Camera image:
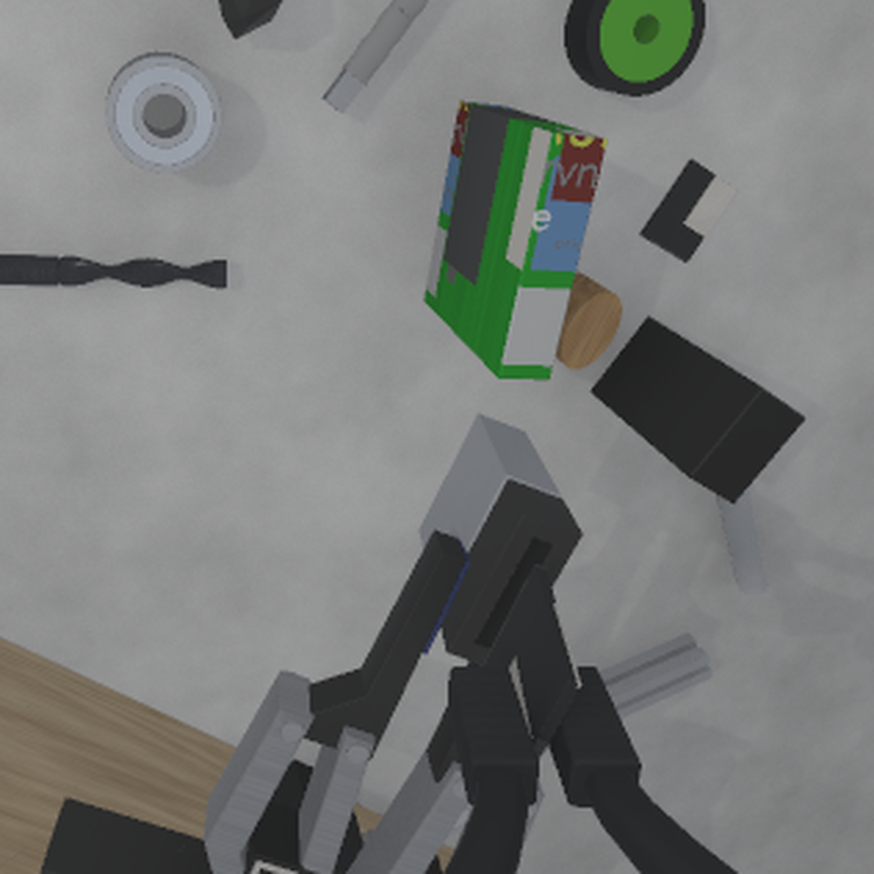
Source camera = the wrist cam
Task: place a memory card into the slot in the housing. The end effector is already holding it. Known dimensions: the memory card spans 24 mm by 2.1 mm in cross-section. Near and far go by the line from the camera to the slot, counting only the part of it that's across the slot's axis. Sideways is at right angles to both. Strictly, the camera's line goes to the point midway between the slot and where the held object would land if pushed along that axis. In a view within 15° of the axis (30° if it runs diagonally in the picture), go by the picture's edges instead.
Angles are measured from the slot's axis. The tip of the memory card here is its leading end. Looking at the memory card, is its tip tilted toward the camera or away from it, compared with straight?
away

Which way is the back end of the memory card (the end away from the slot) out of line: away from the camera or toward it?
Toward it

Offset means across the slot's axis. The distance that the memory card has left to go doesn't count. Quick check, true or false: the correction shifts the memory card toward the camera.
False

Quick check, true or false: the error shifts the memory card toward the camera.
True

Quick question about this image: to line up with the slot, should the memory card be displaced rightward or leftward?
It should be displaced rightward.

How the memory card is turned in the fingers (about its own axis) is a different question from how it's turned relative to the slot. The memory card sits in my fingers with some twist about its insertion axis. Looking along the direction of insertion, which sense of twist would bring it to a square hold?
Counterclockwise

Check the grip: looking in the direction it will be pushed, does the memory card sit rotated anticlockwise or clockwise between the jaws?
It sits rotated clockwise between the jaws.

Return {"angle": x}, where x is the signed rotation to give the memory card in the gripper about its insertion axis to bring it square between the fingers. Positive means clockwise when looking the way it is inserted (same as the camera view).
{"angle": -20}

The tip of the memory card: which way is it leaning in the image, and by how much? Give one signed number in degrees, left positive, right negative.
-4°
